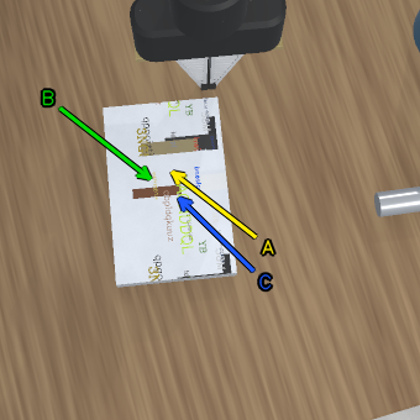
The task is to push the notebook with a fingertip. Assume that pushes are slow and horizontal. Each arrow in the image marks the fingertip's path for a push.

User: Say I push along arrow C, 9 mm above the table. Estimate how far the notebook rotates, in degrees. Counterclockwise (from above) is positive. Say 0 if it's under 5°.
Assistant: -12
